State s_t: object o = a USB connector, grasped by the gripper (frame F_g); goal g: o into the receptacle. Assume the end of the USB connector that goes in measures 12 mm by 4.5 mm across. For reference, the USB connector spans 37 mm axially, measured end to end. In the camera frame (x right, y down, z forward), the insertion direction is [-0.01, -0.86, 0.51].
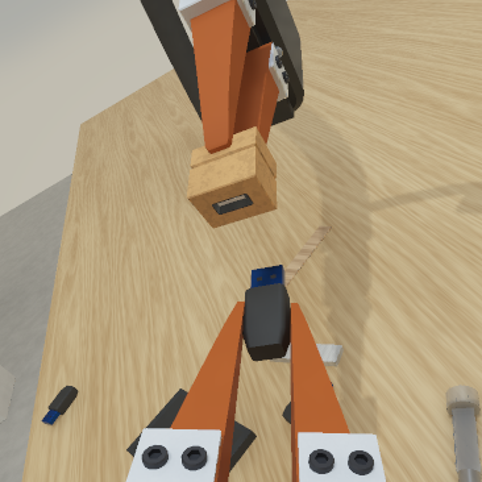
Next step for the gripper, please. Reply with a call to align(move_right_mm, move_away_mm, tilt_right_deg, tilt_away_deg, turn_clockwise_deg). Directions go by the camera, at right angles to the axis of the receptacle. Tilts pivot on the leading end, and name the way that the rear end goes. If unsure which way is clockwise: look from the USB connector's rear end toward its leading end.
align(-12.9, -29.2, 1, 10, -9)
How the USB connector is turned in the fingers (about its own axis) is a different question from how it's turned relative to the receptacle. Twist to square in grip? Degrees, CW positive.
+15°
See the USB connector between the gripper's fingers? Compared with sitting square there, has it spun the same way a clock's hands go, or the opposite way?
It has spun the opposite way to a clock's hands, by 15°.
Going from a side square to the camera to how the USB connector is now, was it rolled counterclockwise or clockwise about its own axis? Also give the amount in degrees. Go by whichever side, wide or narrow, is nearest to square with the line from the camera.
16° counterclockwise
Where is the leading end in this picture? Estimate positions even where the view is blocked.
x=268, y=270
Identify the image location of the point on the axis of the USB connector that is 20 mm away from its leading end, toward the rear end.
x=267, y=311
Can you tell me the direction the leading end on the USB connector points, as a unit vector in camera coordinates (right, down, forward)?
[0.01, -0.76, 0.66]
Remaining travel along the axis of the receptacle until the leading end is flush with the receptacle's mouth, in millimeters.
5.7 mm
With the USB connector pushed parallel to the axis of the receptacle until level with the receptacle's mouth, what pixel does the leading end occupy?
x=268, y=258
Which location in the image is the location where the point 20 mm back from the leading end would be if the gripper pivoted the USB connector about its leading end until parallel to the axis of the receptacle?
x=268, y=317
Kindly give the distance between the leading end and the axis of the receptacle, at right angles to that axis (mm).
31.9
